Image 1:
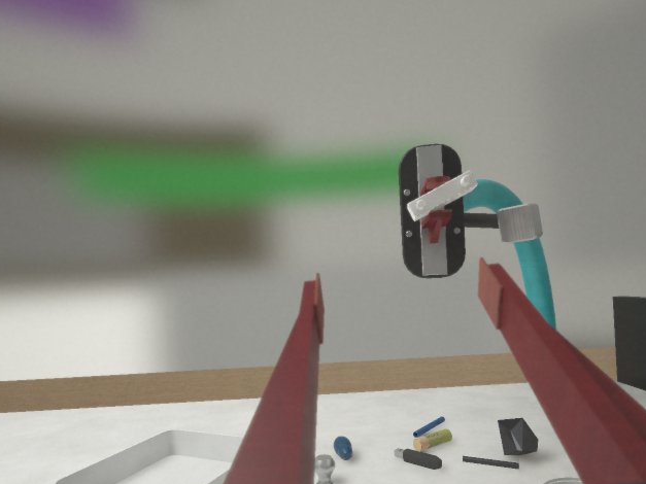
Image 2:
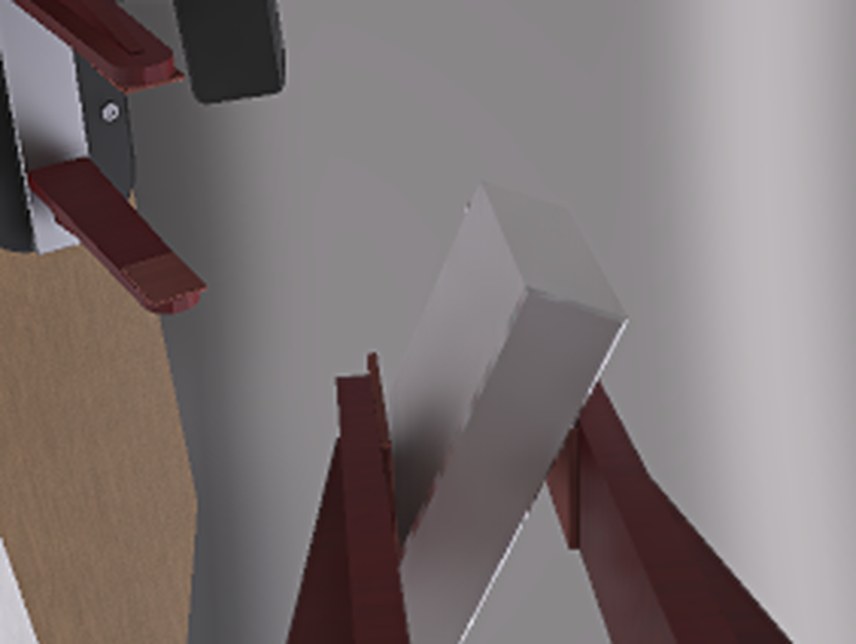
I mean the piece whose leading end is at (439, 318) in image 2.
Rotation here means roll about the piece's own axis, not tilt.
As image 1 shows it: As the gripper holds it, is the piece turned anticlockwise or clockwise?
Anticlockwise

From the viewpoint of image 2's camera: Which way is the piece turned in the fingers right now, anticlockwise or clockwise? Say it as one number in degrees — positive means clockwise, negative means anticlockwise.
24.6

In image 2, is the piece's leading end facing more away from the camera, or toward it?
Away
